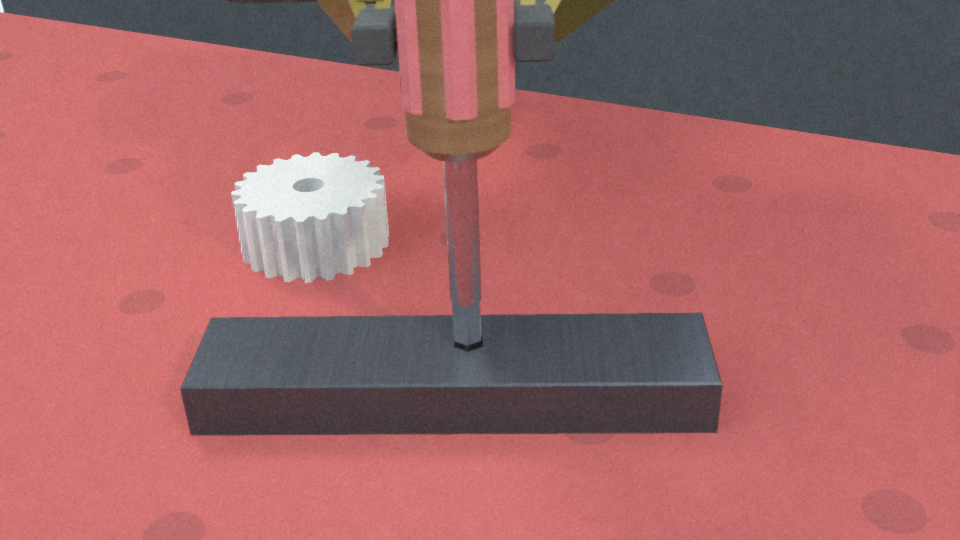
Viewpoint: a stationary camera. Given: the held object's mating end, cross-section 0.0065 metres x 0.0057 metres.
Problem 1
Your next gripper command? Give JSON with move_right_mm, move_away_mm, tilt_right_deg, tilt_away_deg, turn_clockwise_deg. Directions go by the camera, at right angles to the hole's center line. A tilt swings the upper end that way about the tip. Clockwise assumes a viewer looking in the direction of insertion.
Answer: {"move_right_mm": 0.1, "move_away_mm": 0.0, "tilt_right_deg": 0, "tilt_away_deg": 0, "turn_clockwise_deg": 0}
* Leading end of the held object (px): (467, 337)
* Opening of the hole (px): (468, 342)
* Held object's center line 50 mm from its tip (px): (458, 116)
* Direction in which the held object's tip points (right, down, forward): [0.03, 0.86, 0.51]
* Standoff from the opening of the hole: 1.1 mm
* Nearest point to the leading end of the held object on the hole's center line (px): (468, 337)
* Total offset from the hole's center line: 0.1 mm
